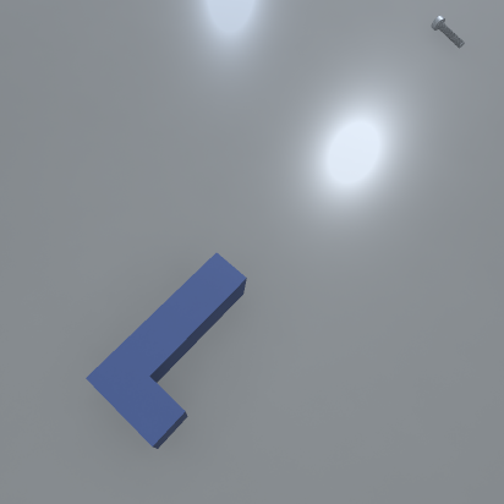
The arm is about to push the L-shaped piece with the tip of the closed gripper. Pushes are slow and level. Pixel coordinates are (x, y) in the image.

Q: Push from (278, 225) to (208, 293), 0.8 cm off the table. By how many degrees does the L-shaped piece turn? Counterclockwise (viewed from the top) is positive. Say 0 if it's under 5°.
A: 0
